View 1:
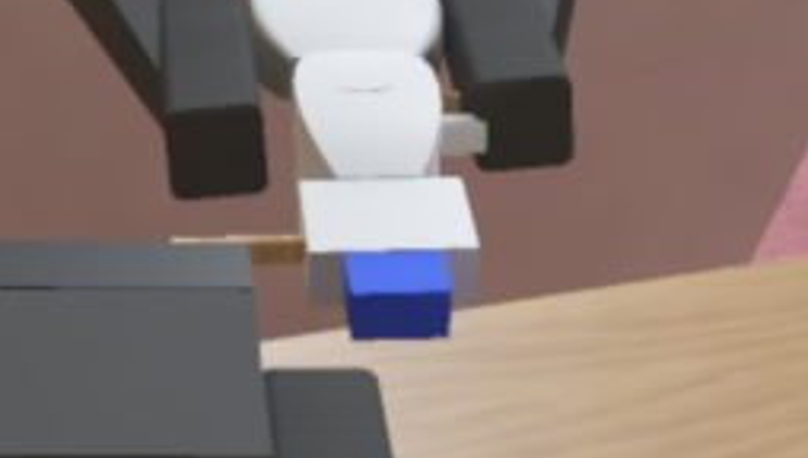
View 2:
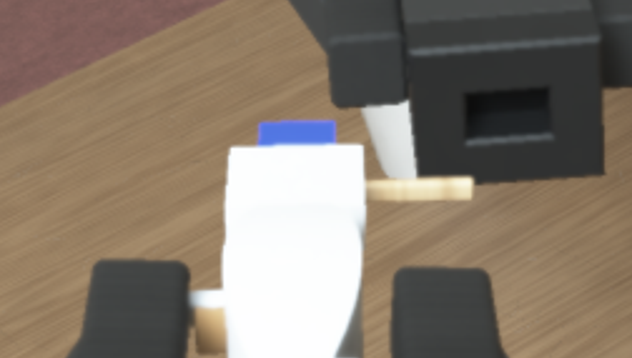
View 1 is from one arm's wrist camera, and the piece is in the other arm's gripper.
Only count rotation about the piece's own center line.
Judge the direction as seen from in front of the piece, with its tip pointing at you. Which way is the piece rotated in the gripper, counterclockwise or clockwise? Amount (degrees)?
3.8° clockwise
